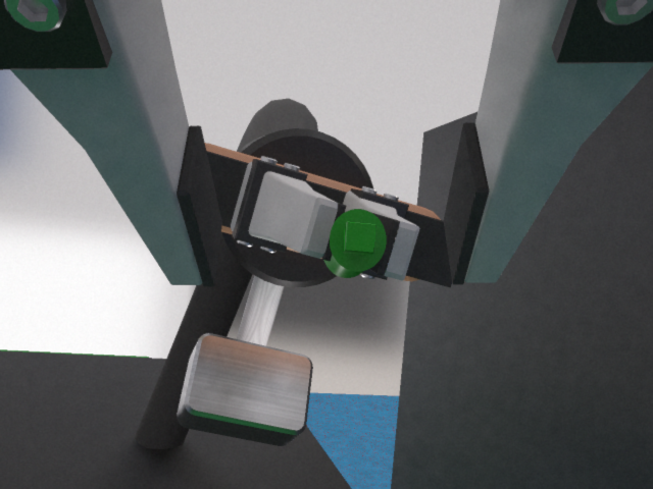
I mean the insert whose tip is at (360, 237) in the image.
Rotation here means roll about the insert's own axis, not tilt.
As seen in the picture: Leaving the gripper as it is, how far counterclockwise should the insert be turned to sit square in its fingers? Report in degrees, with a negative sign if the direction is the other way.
-9
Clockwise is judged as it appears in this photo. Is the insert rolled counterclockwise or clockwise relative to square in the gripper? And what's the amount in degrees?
Counterclockwise, 9°
